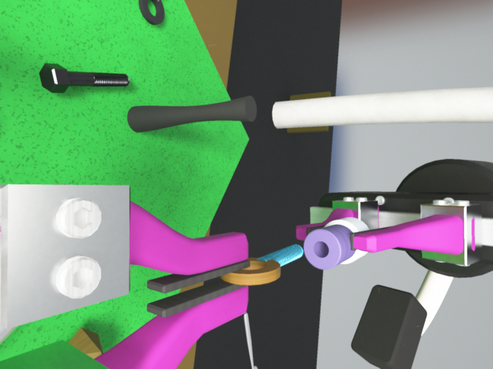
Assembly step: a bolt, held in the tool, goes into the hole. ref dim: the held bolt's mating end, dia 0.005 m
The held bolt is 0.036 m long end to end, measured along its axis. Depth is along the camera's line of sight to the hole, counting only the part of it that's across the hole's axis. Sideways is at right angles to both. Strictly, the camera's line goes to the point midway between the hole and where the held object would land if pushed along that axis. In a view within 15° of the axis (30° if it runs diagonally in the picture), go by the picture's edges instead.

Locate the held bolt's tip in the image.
(297, 251)

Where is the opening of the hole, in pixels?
(321, 249)

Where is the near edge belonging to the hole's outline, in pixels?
(328, 246)

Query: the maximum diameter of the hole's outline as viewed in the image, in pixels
17 px

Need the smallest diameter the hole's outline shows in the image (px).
15 px

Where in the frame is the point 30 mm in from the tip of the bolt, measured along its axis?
(244, 272)

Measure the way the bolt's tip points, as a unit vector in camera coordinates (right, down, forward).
[0.61, -0.04, 0.79]

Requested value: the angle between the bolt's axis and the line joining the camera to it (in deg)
31°

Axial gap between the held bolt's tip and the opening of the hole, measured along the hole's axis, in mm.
5.5 mm

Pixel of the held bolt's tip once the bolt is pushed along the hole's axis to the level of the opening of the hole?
(304, 248)

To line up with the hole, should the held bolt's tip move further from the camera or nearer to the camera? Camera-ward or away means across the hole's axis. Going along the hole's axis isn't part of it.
nearer
